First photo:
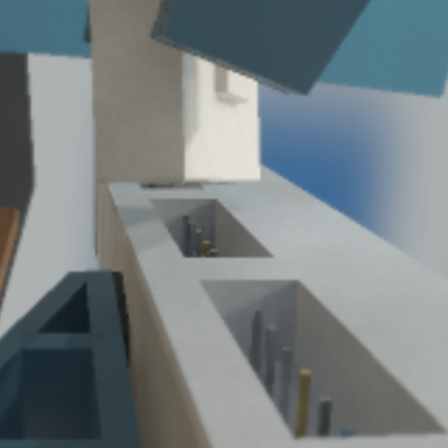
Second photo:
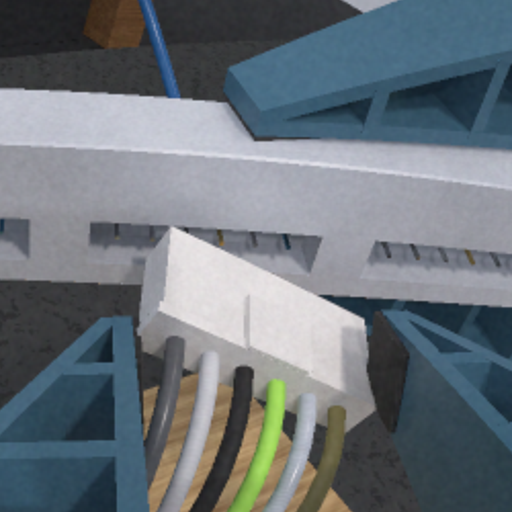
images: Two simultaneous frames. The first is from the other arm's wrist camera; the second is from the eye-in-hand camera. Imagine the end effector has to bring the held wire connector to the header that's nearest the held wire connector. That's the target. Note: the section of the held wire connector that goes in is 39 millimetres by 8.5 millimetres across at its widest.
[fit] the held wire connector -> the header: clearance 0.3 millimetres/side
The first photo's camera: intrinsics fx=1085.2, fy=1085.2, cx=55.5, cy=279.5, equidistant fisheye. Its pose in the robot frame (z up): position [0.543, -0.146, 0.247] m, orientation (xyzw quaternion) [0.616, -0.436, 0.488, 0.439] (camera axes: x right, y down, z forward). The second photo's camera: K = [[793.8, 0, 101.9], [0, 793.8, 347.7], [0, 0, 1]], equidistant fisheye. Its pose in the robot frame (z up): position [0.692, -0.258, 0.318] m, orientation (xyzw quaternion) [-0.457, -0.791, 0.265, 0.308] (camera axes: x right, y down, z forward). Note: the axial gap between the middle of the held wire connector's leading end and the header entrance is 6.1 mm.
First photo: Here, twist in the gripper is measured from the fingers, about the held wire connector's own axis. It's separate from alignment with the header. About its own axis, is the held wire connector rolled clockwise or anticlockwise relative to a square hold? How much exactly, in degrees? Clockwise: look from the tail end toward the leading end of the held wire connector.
Clockwise, 27°
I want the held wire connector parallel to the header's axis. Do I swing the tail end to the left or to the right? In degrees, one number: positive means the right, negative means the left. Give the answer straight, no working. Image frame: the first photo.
3
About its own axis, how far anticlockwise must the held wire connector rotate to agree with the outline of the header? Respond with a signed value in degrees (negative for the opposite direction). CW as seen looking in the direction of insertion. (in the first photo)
21
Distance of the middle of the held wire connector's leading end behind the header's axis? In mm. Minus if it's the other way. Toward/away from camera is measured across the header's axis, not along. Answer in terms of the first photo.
-9
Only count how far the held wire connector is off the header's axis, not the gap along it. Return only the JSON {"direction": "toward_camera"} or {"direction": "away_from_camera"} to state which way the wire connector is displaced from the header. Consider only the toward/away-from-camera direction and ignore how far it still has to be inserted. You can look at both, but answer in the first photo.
{"direction": "toward_camera"}
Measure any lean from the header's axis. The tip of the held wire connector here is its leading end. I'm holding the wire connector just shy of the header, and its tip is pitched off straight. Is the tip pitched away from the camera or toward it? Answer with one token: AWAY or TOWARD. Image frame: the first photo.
TOWARD
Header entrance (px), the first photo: (202, 223)
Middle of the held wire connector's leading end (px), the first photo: (190, 182)
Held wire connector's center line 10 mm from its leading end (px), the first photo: (187, 89)
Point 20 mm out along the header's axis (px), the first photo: (205, 51)
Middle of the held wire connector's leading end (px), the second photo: (259, 288)
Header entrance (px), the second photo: (205, 248)
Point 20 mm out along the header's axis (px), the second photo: (219, 336)
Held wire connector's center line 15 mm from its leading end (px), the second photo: (260, 356)
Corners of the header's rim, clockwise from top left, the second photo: (90, 221), (323, 236), (309, 275), (86, 262)
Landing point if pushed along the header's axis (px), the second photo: (254, 264)
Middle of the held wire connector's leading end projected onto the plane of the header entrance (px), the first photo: (188, 238)
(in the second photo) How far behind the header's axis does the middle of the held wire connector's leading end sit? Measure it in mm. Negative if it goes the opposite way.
6
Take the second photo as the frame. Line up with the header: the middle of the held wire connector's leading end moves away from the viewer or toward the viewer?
Toward
